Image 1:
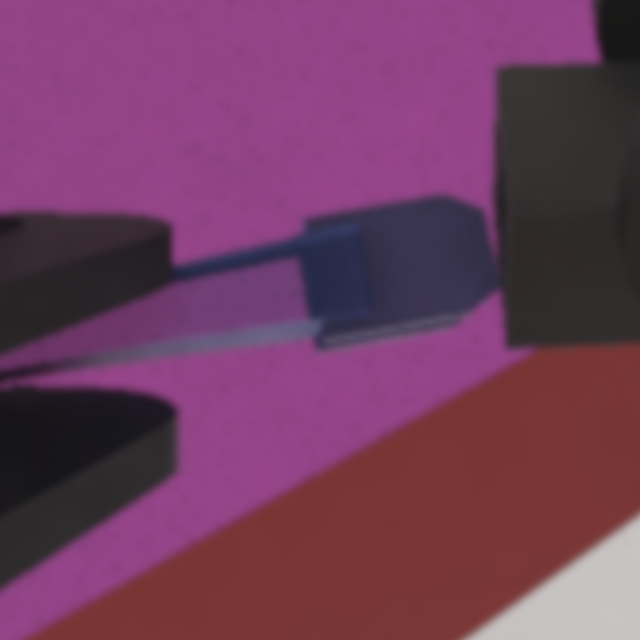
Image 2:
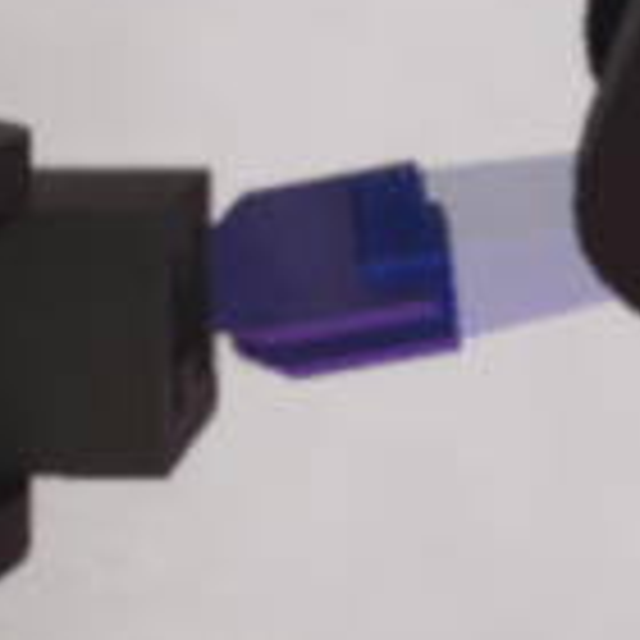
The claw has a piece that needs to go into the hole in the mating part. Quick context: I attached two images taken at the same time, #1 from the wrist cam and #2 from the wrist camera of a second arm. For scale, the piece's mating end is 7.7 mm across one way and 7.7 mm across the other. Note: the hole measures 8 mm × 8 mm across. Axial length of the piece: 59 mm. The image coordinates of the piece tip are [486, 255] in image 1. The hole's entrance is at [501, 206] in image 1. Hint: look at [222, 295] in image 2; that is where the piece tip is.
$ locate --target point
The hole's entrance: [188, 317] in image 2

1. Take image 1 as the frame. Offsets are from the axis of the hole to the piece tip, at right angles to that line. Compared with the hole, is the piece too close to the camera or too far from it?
Too far
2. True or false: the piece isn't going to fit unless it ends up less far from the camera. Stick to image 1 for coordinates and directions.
True
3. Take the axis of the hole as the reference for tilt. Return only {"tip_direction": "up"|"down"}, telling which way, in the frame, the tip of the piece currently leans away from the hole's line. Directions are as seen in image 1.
{"tip_direction": "up"}
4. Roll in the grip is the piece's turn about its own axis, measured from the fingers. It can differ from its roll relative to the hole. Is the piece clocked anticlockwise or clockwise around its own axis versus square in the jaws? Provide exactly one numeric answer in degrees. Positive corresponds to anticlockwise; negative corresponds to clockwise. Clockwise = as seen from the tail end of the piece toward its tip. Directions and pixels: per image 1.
16
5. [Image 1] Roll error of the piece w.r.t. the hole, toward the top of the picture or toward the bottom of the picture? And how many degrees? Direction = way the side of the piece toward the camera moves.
Down, 34 degrees
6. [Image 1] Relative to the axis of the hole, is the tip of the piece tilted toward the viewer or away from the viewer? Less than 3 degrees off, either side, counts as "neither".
Away
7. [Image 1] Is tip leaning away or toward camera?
away
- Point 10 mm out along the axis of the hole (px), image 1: [342, 212]
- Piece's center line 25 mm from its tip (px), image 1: [97, 325]
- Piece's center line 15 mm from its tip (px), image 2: [503, 243]
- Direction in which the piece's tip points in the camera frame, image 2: [-0.97, 0.20, 0.13]
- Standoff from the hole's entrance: 1 mm
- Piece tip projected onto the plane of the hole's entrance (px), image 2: [206, 295]
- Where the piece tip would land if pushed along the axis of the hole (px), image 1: [499, 254]
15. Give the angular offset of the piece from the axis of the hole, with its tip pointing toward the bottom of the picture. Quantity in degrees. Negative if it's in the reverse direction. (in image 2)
10
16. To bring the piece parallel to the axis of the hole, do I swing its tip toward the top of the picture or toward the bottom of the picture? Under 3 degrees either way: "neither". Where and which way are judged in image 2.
Up
